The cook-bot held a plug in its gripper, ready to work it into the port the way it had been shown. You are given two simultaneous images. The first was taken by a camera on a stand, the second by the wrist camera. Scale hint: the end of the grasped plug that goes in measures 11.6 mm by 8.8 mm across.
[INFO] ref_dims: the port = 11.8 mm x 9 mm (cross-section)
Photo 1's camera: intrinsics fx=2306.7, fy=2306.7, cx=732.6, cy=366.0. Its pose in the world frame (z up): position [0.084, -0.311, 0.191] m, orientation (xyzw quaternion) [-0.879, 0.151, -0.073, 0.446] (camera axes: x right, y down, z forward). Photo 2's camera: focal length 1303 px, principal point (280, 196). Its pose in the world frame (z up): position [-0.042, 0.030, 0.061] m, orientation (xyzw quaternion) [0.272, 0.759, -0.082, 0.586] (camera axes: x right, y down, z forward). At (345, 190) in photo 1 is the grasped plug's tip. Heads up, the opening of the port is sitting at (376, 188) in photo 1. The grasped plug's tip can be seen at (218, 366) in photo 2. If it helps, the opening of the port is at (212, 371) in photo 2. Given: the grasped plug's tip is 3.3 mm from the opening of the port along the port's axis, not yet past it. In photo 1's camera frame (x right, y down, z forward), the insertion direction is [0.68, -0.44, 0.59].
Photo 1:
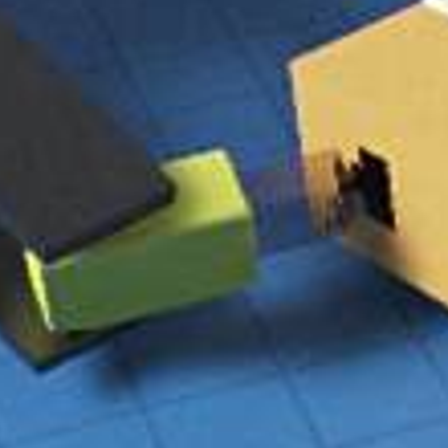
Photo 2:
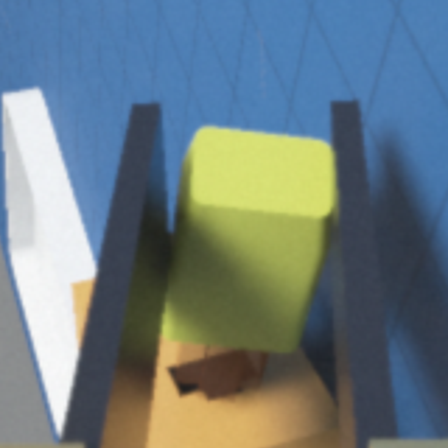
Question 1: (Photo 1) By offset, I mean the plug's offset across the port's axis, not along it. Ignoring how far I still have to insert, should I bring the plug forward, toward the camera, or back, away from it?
I should bring it forward.
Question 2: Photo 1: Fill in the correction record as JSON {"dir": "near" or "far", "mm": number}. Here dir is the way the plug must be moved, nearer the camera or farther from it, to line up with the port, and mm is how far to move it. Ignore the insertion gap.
{"dir": "near", "mm": 2.2}
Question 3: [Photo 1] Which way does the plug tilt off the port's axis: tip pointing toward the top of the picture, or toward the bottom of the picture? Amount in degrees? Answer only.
Down, 12°
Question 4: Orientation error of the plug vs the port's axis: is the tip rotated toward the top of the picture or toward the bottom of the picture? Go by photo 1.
Down
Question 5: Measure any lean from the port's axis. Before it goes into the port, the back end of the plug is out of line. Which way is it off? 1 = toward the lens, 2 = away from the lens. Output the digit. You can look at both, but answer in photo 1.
2
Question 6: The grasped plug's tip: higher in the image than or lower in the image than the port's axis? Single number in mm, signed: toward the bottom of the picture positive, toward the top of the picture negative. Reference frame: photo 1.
-1.8
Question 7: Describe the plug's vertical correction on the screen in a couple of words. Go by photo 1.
Move it down
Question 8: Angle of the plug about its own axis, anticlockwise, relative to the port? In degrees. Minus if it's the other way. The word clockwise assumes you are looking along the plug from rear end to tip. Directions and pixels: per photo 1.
-21
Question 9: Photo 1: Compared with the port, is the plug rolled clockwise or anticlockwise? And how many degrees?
Clockwise, 21°
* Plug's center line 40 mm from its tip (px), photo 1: (61, 265)
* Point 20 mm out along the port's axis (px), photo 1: (262, 246)
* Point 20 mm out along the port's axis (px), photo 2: (208, 256)
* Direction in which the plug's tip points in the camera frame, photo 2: [-0.15, 0.60, 0.79]
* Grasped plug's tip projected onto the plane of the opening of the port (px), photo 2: (218, 384)
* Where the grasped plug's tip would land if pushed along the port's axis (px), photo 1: (364, 181)
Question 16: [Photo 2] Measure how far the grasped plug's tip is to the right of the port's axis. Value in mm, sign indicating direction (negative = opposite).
0.7
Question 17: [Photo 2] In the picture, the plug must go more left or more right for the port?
More left
